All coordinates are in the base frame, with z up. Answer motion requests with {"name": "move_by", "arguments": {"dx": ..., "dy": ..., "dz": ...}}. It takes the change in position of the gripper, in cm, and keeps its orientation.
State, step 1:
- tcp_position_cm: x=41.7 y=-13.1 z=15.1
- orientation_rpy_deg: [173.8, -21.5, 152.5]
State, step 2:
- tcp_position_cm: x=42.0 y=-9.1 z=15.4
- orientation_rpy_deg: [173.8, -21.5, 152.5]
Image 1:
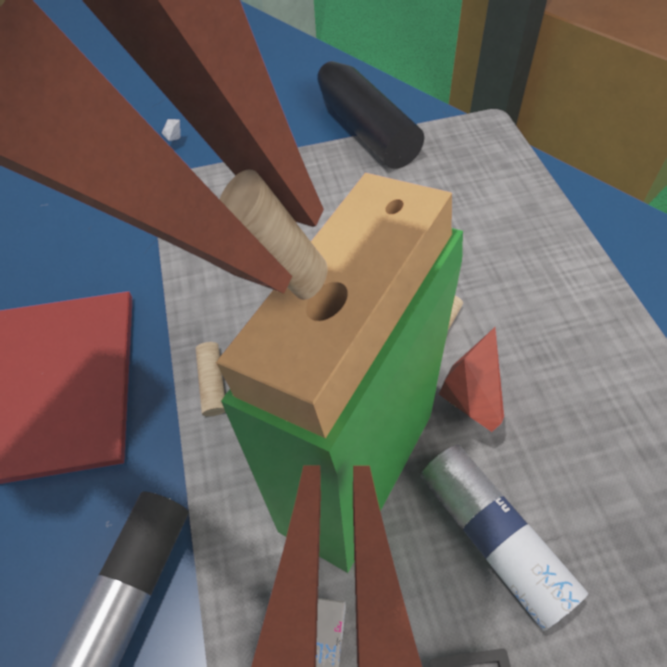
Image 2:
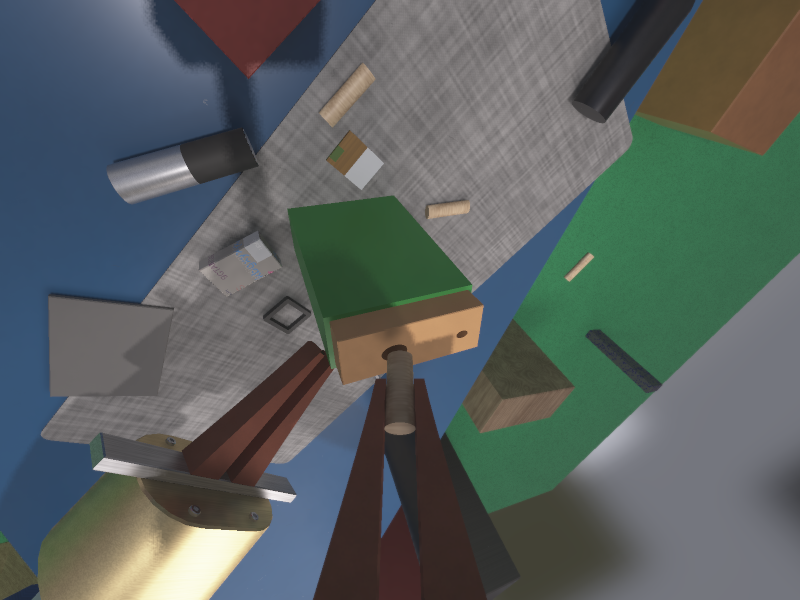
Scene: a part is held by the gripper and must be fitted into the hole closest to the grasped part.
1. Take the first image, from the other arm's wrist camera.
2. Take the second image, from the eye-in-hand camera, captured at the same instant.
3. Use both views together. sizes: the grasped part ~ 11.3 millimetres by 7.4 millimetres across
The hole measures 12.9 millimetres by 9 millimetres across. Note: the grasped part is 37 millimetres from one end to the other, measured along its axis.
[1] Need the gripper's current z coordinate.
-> 15.4
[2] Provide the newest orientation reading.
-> [173.8, -21.5, 152.5]
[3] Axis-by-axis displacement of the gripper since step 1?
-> x=0.3 y=4.0 z=0.3
